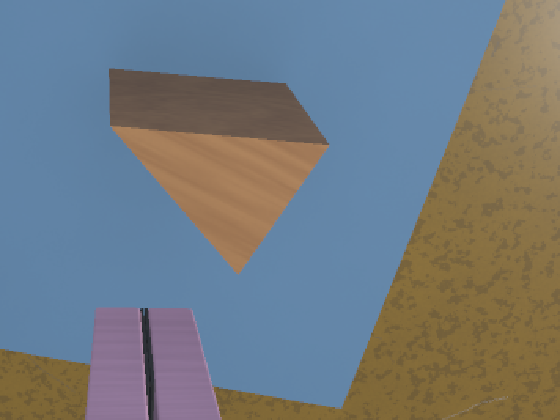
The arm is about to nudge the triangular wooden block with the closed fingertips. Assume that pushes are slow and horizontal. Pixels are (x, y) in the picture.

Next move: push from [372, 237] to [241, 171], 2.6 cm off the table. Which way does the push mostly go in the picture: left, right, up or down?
left

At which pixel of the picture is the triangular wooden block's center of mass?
[213, 147]

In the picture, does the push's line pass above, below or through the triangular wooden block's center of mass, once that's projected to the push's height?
Through it

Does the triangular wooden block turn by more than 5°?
No
